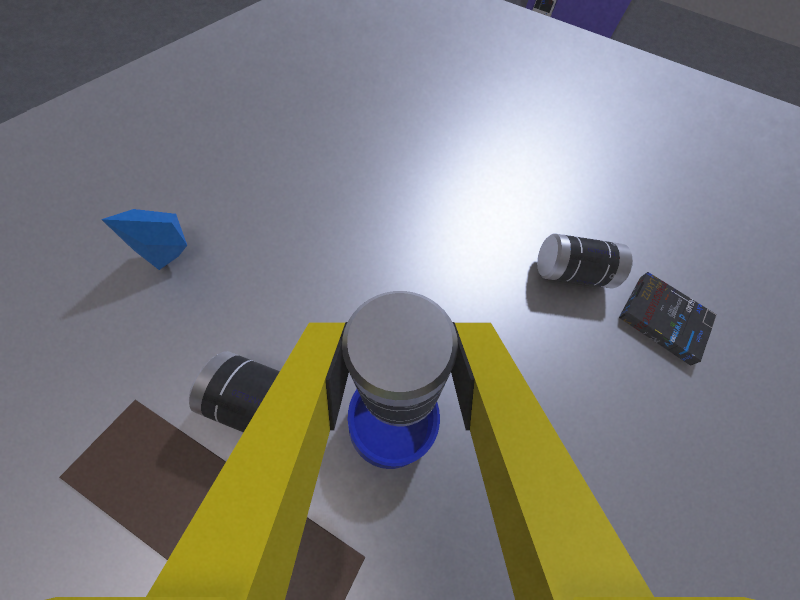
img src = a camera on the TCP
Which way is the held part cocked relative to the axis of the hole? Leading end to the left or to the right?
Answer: right
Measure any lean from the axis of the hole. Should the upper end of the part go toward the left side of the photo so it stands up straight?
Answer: No
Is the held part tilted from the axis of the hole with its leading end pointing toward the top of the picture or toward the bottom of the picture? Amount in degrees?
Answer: up, 1.6 degrees
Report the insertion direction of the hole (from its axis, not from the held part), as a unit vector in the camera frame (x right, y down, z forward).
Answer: [-0.12, 0.49, 0.86]
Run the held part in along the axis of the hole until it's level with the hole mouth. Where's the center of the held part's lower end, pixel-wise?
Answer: (391, 404)
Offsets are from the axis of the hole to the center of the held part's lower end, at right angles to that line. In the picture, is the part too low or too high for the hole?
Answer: It's too high in the picture.
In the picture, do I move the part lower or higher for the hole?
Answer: Move it lower in the picture.
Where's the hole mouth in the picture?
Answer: (394, 414)
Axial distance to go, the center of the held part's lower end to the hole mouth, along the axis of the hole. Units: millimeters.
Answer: Can't tell exactly from nearly end-on: roughly 35 to 57 mm. A side view would help.
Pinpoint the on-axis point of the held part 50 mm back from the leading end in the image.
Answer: (399, 350)
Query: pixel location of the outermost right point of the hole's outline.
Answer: (434, 415)
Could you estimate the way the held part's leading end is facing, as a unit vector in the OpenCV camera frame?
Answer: [0.00, 0.47, 0.88]
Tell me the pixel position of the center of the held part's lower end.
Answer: (400, 385)
